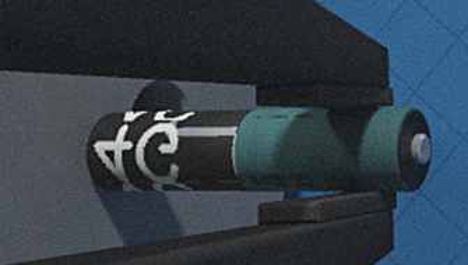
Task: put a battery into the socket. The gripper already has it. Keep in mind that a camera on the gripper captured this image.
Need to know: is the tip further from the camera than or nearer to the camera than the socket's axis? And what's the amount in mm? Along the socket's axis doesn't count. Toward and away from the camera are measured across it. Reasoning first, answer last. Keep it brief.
Tip at [112, 151], socket at [162, 127]
Gap along the axis ≈ 0.3 mm
Pushed straight in, it lands at [110, 151]
Its miss has a component of 52.8 px nearer to the camera
Scale that way ≈ 4.96 px/mm
Offset = 52.8 / 4.96 = 10.6 mm
Answer: 10.6 mm nearer
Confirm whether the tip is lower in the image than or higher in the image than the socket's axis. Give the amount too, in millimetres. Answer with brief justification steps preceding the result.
Tip at [112, 151], socket at [162, 127]
Gap along the axis ≈ 0.3 mm
Pushed straight in, it lands at [110, 151]
Its miss has a component of 21.0 px toward the bottom of the picture
Scale that way ≈ 7.18 px/mm
Offset = 21.0 / 7.18 = 2.9 mm
Answer: 2.9 mm lower
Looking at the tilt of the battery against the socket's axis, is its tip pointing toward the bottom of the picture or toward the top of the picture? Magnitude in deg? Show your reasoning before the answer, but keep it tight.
Tip at [112, 151]
30 mm back along its center line: [313, 149]
If it were straight, that would be at [314, 140]
The difference has a component of 9.0 px toward the bottom of the picture
At about 7.91 px/mm, that's 9.0 / 7.91 = 1.1 mm
Its tail end leans asin(1.1 / 30) = 2° that way, so its tip points toward the top of the picture
Answer: 2 degrees up
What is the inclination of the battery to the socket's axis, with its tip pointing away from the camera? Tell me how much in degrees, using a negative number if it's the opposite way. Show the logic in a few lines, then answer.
If it were straight, the battery would be seen about 50° from end-on
It's seen about 50° from end-on
Its tail end leans 50 - 50 = 0°
Answer: 0
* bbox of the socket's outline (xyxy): [133, 84, 190, 170]
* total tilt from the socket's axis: 2 degrees
